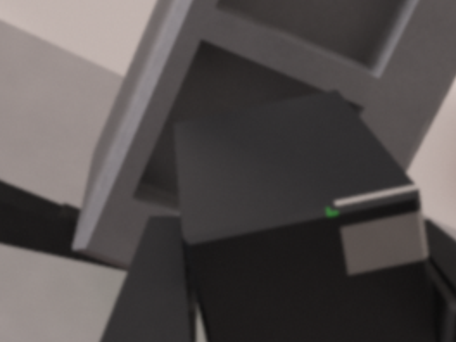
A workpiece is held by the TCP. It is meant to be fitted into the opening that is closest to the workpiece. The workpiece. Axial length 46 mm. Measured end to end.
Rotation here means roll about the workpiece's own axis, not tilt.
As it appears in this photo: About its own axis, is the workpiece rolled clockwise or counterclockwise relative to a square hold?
counterclockwise

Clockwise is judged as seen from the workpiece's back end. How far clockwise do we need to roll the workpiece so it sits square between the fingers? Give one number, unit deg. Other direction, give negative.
13
